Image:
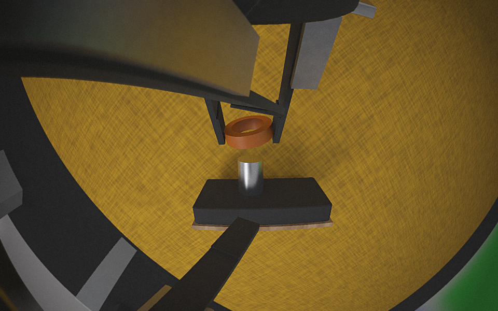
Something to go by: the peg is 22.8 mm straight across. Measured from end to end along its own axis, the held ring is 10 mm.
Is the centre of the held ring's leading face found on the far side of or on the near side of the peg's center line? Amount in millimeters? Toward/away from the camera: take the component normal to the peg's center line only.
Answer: Unclear from this view: somewhere between 13 mm to the near side and 1 mm to the near side. A closer look or another angle would help.

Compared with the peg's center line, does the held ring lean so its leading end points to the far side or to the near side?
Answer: far side

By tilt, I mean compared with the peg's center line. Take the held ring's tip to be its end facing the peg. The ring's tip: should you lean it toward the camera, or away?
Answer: toward

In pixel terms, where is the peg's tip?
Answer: [250, 158]

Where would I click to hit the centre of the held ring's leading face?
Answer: [249, 136]

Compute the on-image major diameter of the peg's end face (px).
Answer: 26

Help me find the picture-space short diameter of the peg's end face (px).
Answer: 8

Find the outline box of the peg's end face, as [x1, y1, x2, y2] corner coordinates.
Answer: [237, 155, 263, 162]

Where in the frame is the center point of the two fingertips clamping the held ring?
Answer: [248, 135]

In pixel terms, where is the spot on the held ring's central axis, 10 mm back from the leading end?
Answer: [247, 125]

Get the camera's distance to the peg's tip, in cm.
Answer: 17.0 cm

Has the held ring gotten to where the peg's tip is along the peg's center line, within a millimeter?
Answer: no

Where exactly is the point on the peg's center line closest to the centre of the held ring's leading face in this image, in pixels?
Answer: [250, 134]

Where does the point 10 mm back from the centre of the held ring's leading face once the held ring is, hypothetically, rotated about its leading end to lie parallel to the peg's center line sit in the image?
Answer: [249, 124]

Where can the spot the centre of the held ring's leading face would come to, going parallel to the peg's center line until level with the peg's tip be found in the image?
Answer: [250, 161]
